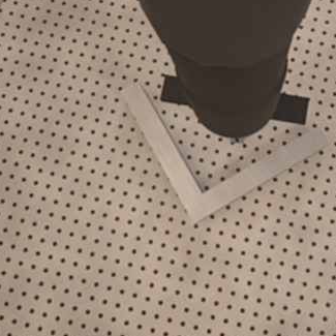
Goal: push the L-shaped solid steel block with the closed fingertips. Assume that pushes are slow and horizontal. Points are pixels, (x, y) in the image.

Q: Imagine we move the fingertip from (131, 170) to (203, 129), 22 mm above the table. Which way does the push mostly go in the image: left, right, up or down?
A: right

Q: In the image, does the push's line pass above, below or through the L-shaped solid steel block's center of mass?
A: Above it

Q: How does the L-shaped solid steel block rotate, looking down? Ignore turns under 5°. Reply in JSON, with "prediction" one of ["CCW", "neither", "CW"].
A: {"prediction": "CW"}
